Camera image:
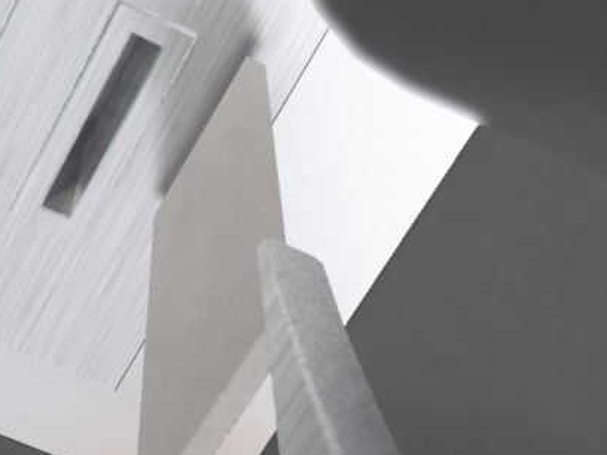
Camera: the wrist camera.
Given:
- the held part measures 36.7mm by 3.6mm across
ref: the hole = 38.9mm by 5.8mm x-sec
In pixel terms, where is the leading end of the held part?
[207, 141]
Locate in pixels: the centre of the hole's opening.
[99, 129]
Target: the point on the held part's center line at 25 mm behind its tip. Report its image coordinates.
[208, 224]
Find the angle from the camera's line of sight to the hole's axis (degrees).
28
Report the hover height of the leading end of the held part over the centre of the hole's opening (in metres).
0.0025
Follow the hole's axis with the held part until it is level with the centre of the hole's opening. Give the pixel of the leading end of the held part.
[207, 135]
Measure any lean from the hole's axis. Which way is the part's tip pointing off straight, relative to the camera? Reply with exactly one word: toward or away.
toward
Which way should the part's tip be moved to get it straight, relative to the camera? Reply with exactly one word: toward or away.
away
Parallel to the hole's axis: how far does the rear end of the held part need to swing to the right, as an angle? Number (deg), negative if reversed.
0
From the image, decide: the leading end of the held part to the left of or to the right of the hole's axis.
right
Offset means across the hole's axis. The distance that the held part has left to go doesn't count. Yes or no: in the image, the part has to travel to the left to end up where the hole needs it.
Yes
